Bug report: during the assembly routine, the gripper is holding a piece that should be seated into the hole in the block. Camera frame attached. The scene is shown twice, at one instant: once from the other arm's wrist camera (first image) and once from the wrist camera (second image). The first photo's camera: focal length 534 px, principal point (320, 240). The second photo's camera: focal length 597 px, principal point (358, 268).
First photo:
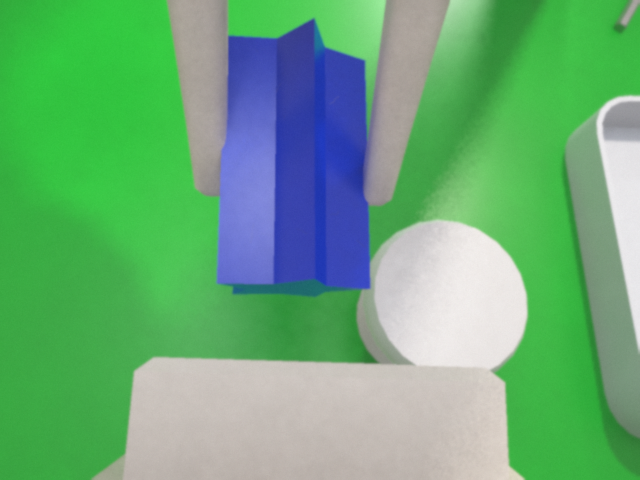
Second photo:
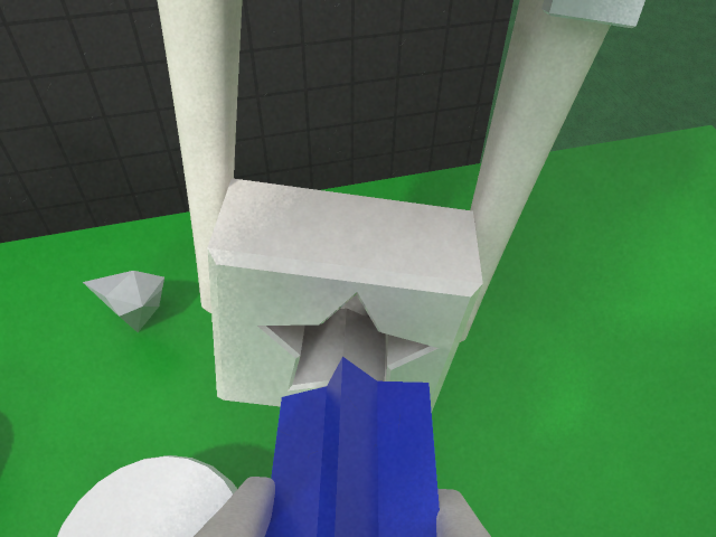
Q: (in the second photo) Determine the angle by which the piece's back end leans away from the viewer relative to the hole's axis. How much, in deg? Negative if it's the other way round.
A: -1

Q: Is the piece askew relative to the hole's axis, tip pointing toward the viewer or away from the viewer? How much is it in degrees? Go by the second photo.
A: 1 degree away
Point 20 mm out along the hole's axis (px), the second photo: (339, 425)
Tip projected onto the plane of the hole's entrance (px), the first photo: (287, 361)
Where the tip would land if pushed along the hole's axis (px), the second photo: (361, 350)
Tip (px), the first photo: (290, 289)
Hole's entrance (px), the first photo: (305, 361)
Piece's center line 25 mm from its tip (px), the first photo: (291, 181)
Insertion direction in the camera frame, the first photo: [-0.03, 0.97, -0.22]
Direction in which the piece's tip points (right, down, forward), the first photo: [0.00, 0.98, -0.21]
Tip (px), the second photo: (358, 403)
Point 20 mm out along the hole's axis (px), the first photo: (308, 271)
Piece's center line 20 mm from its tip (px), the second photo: (356, 486)

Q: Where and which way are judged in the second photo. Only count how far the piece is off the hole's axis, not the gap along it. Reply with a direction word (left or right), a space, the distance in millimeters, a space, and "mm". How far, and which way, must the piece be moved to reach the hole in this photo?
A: left 4.0 mm

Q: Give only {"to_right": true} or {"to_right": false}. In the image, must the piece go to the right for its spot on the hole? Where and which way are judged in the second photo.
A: {"to_right": false}

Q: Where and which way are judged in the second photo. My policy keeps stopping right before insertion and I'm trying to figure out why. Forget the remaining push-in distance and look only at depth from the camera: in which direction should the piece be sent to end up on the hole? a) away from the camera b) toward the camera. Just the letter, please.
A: a

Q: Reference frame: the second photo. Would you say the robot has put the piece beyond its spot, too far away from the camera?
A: No
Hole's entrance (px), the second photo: (345, 355)

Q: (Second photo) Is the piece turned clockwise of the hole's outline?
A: No.

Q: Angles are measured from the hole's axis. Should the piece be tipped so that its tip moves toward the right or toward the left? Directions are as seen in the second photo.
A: Its tip should move toward the right.
